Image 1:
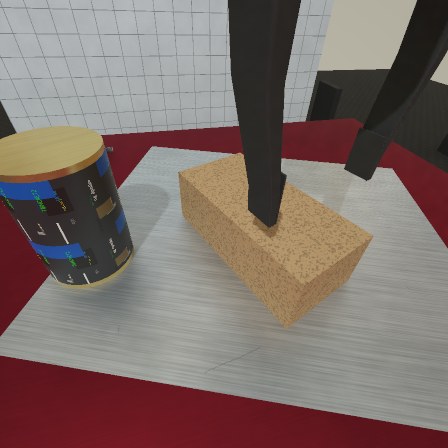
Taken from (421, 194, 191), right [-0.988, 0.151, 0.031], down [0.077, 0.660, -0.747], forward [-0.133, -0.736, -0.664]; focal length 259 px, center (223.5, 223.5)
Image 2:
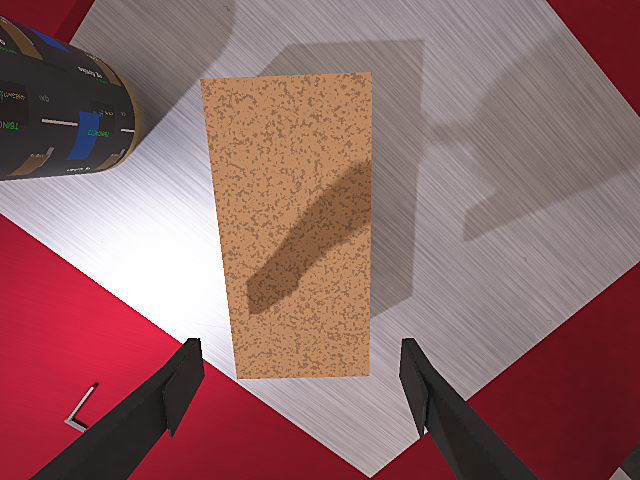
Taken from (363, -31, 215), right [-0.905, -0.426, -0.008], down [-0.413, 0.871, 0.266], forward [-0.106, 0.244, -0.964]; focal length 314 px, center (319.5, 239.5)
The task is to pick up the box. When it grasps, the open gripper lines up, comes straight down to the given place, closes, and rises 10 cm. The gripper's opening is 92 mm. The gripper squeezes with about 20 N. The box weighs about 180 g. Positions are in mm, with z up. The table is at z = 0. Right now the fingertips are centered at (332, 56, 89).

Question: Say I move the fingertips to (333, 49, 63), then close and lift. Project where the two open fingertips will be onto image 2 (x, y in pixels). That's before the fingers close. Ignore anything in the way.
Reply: (223, 318) and (393, 318)

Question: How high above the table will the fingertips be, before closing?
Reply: 63 mm

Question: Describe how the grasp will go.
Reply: The fingers miss it, and close on air.
